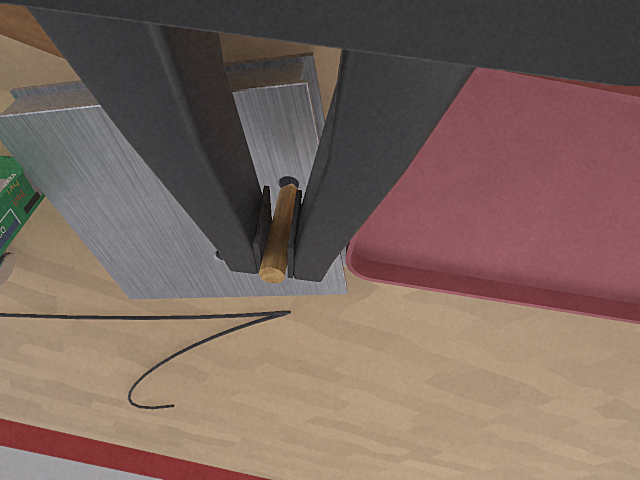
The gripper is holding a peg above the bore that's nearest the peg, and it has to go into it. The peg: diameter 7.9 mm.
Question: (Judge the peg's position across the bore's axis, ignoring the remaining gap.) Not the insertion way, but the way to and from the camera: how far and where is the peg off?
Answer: 9.0 mm too close to the camera
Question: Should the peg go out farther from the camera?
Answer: Yes
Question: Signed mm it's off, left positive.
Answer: -1.2 mm
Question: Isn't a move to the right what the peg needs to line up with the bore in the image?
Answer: No
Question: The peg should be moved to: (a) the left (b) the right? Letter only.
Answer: a
